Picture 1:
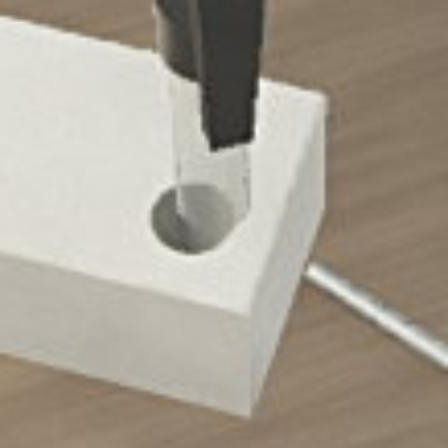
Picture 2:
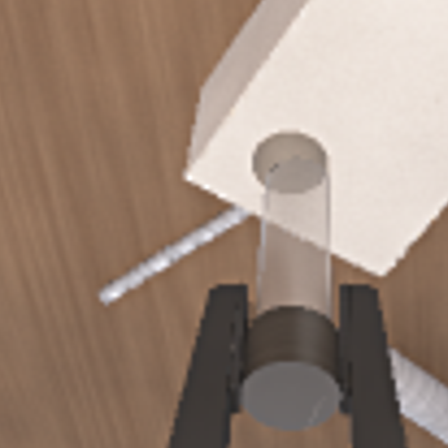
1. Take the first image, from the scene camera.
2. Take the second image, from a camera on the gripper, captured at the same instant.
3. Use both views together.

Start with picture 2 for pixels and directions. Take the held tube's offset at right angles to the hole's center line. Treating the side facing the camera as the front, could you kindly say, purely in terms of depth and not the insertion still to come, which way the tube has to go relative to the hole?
Toward the front

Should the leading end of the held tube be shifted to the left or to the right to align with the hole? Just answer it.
Left

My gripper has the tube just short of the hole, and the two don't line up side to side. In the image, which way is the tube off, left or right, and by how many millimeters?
Right, 1.6 mm

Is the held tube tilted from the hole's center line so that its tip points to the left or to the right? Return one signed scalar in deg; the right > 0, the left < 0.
0.0
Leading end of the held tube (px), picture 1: [214, 204]
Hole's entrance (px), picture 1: [192, 218]
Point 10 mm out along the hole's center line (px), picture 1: [190, 181]
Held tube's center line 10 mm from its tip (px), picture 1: [212, 167]
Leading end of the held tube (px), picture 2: [298, 182]
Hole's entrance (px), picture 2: [290, 163]
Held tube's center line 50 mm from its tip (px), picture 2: [290, 382]
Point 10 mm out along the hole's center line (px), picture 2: [288, 196]
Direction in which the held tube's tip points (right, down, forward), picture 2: [0.00, -0.64, 0.77]
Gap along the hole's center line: 0.1 mm
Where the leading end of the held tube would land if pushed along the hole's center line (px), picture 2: [298, 182]
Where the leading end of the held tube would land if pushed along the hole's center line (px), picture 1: [214, 204]

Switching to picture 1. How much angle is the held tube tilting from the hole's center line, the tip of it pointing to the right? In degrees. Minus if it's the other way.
0.0
